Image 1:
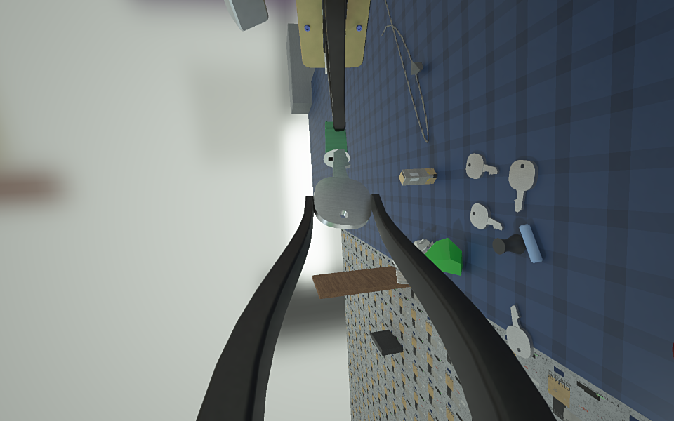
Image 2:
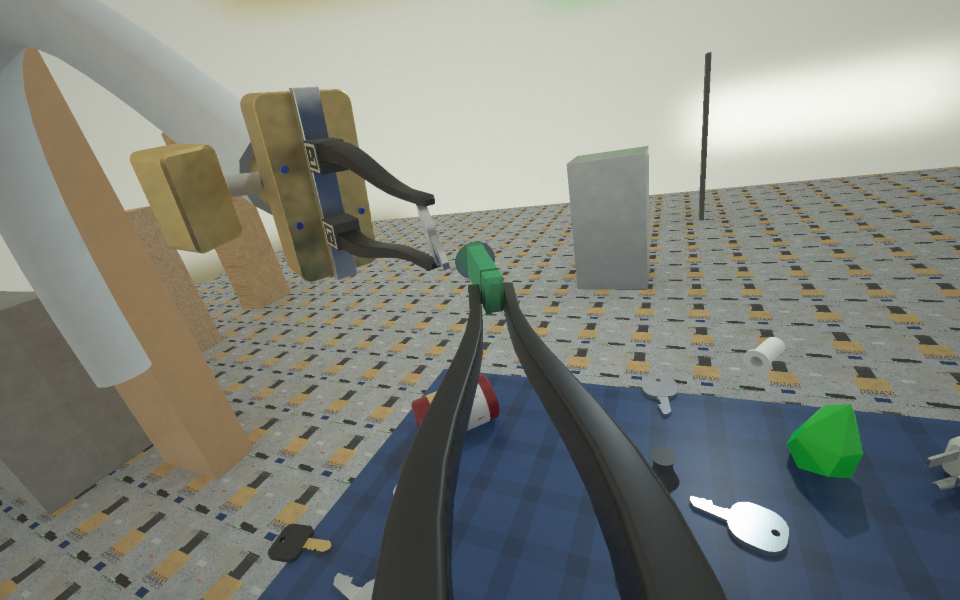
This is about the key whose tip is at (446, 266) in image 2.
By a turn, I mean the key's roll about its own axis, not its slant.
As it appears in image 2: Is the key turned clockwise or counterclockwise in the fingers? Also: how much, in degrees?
11° counterclockwise
